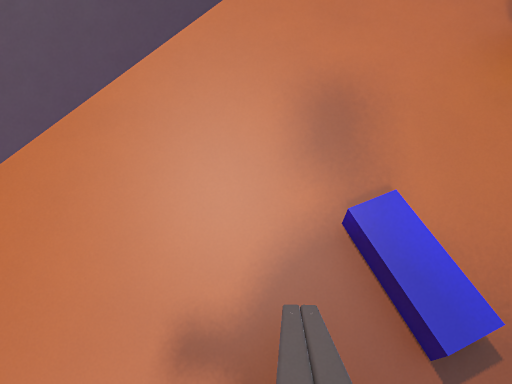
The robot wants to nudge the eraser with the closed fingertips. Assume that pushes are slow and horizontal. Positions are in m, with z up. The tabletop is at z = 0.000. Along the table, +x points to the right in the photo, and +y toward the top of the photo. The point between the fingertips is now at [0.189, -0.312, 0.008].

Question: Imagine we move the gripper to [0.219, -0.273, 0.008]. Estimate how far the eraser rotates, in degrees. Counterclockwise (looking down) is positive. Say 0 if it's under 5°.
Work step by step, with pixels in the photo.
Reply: The push goes from [298, 321] to [369, 217].
In the photo, it goes mostly up.
The center of mass is at [411, 266].
The push's line passes left of the center of mass.
Pushing up, left of the center of mass, turns it clockwise.
Answer: -22

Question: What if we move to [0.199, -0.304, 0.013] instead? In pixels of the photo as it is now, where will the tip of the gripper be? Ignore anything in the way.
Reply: [327, 293]
